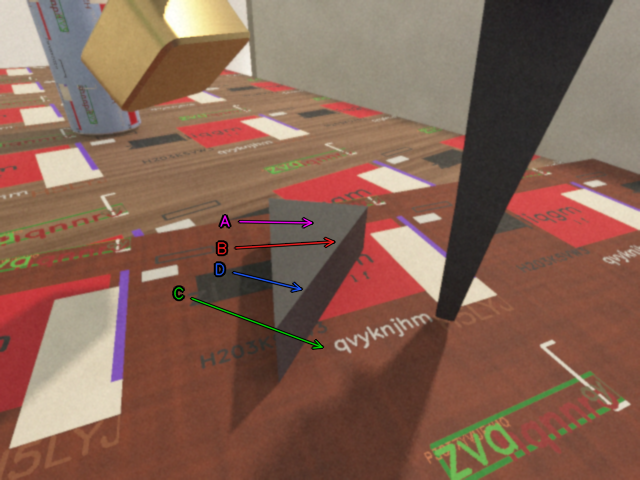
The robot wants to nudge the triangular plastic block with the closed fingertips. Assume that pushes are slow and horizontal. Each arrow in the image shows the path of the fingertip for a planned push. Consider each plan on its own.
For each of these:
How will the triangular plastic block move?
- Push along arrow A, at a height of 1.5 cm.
It slides, and turns clockwise by about 30° (seen from above).
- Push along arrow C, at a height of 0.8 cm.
It slides, and turns counterclockwise by about 25° (seen from above).
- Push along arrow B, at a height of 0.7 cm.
It slides, and turns clockwise by about 50° (seen from above).
